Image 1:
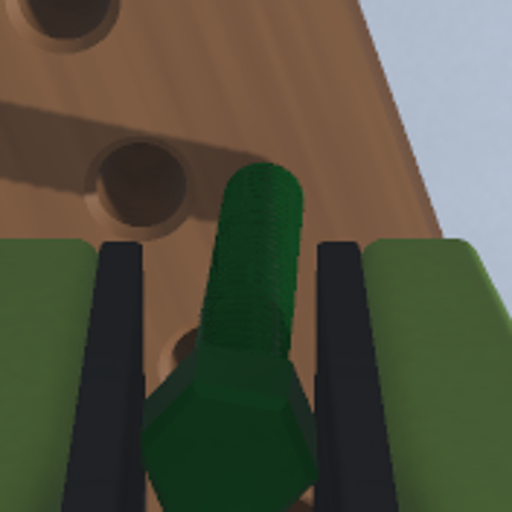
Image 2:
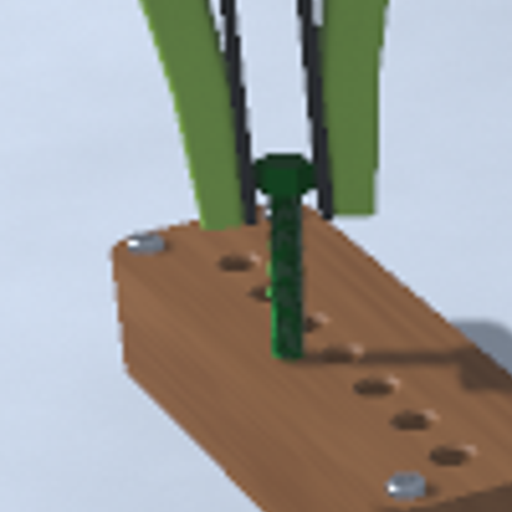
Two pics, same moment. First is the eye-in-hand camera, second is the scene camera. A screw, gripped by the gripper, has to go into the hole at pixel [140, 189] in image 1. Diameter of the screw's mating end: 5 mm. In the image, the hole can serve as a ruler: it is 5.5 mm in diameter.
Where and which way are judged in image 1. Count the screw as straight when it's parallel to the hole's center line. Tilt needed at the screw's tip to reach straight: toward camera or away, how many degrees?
Away, 4°

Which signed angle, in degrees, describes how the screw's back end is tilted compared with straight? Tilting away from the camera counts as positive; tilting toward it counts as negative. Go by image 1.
+4°

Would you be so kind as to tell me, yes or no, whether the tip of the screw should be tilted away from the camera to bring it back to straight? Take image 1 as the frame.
Yes

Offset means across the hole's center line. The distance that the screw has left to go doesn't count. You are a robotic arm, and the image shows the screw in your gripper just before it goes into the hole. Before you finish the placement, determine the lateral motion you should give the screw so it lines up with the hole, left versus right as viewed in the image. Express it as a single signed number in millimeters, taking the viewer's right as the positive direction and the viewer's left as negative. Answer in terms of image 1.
-7.4 mm

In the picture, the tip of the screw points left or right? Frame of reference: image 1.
right

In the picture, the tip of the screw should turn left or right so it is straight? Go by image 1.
left

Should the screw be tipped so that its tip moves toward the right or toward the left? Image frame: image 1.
Its tip should move toward the left.
